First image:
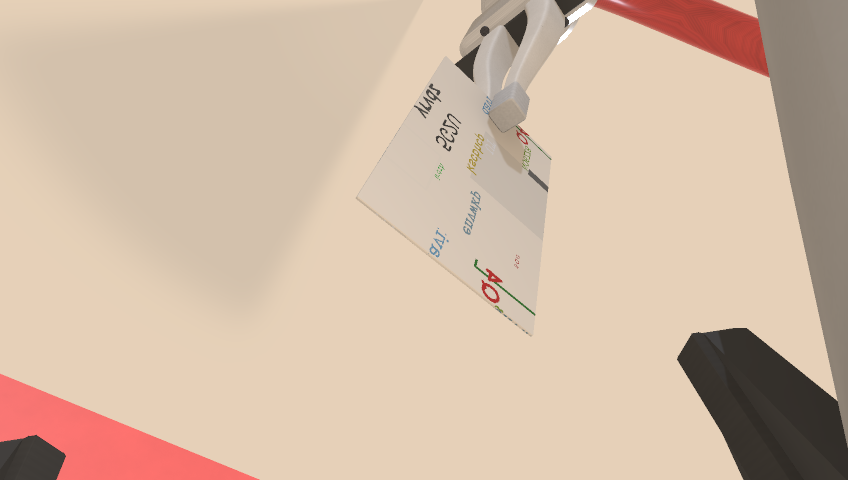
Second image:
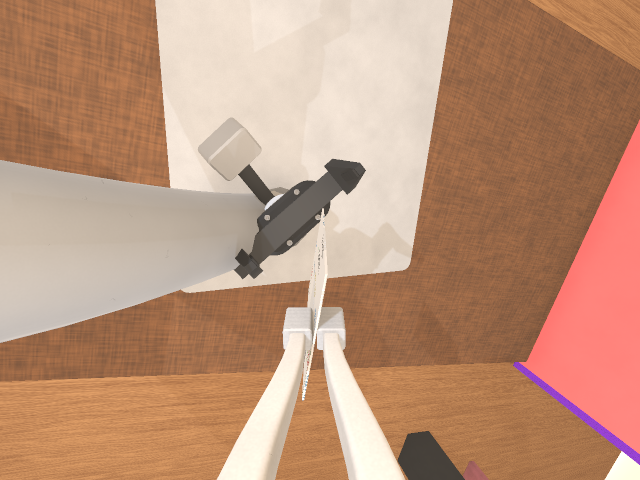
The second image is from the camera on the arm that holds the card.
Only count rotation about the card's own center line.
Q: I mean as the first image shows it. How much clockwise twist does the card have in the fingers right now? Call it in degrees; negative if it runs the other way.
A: -9.3
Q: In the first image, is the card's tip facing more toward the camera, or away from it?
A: Toward
